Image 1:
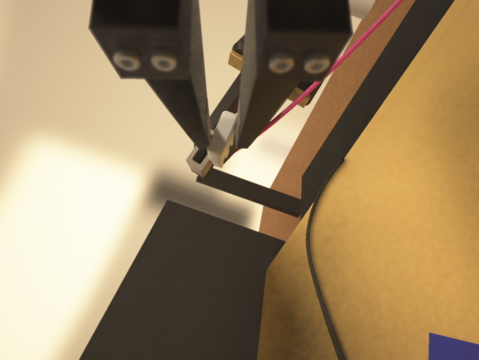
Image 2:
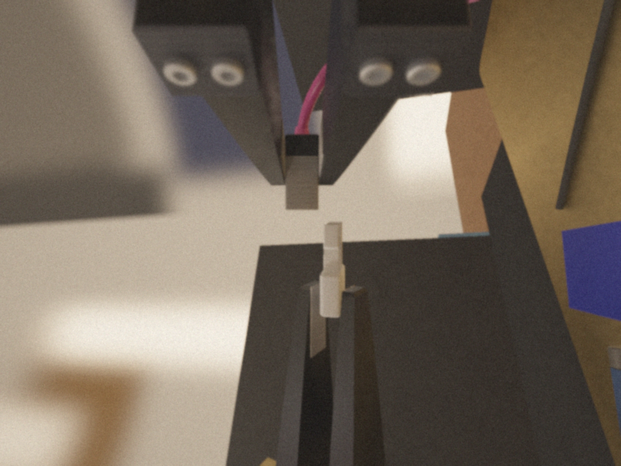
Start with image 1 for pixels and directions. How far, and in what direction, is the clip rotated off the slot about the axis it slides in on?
11 degrees counterclockwise
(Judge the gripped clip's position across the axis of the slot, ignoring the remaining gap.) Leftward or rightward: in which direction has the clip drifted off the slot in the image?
Rightward
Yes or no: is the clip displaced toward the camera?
Yes
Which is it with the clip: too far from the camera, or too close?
Too close to the camera, 8.5 mm.
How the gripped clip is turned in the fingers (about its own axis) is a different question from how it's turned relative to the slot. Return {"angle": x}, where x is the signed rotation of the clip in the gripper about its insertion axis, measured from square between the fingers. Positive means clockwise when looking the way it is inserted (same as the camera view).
{"angle": 22}
